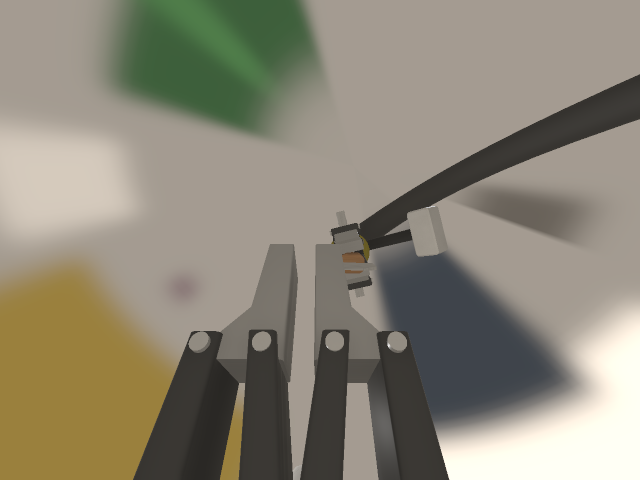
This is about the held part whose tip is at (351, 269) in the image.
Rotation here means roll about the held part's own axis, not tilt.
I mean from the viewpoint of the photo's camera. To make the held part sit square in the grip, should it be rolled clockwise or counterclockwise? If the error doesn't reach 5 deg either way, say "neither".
counterclockwise
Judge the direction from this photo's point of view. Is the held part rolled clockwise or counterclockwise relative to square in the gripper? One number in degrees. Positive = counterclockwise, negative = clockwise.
-14
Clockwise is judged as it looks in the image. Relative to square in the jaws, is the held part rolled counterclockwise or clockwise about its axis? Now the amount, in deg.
clockwise, 14 deg
